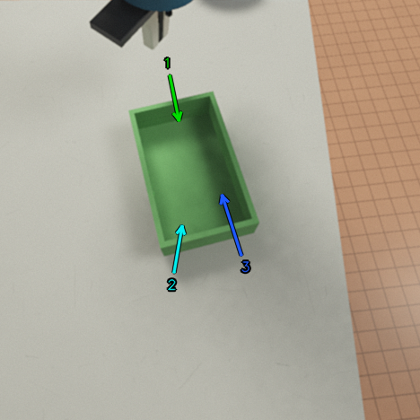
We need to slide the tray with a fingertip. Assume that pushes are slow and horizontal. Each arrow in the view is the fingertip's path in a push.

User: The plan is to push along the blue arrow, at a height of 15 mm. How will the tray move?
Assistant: It slides, and turns counterclockwise by about 15° (seen from above).
